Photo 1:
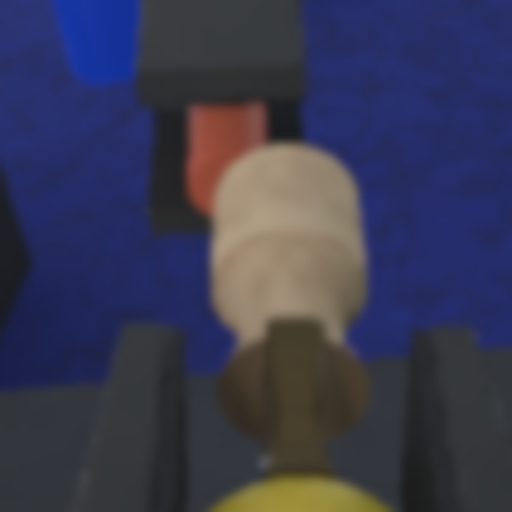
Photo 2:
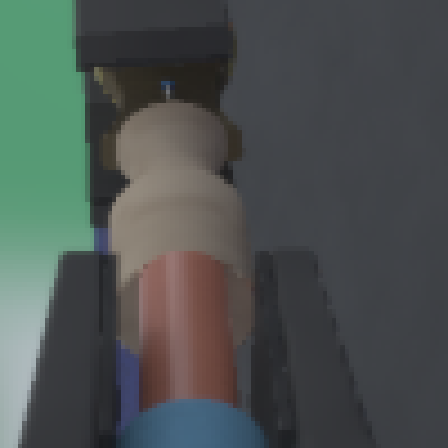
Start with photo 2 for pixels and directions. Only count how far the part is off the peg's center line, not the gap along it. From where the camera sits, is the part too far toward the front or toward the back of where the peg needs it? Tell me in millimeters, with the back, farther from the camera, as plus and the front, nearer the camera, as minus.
+6 mm
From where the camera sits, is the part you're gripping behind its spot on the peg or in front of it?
Behind
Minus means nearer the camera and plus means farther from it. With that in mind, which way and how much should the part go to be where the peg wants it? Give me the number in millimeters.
-6 mm
